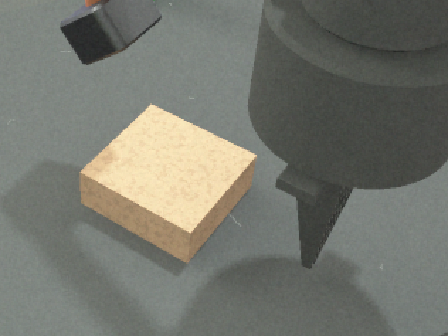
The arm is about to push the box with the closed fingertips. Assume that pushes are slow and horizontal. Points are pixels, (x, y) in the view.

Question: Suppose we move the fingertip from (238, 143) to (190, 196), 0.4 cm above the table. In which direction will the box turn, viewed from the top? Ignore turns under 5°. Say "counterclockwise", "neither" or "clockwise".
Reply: clockwise
